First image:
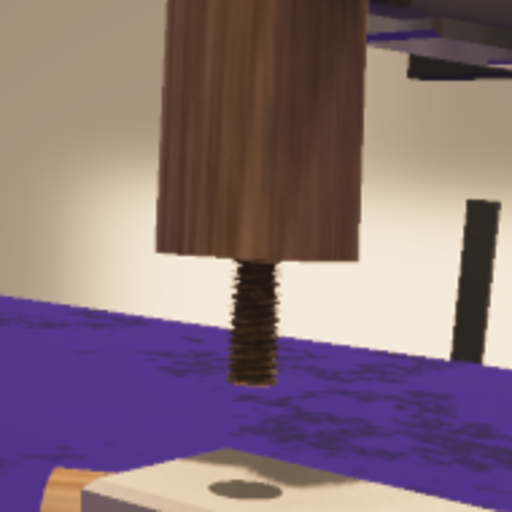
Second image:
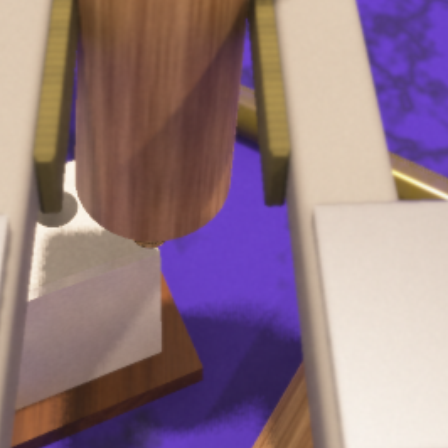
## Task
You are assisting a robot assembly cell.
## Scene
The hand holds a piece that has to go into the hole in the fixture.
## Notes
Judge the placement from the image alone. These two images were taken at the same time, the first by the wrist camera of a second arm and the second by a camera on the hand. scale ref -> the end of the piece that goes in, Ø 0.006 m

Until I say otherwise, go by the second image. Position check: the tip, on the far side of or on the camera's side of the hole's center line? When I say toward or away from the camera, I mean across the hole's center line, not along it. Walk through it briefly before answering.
The second image: tip at (150, 232), hole at (55, 208)
The first image: tip at (251, 382), hole at (245, 490)
Let g be the gap along the axis, d the offset away from the second image's camera, and s the offset to the right in the second image
s ≈ 14.3 mm
In the second image it looks -5.9 mm out along the axis: 0.6 g + 0.8 d - 0.06 s = -5.9
In the first image it looks 11.9 mm out along the axis: 0.97 g - 0.17 d + 0.2 s = 11.9
Solving: g = 7.3 mm, d = -11.7 mm
So: camera's side
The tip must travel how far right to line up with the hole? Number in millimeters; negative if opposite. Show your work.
Tip at (150, 232), hole at (55, 208)
Gap along the axis ≈ 7.3 mm
Pushed straight in, it lands at (150, 260)
Its miss has a component of 91.3 px right
Scale that way ≈ 6.39 px/mm
Offset = 91.3 / 6.39 = 14.3 mm
So: -14.3
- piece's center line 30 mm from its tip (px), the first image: (263, 103)
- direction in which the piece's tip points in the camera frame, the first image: [-0.05, 0.98, 0.17]
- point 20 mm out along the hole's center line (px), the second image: (45, 127)
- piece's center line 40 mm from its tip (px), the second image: (161, 45)
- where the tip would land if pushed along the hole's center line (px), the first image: (247, 446)
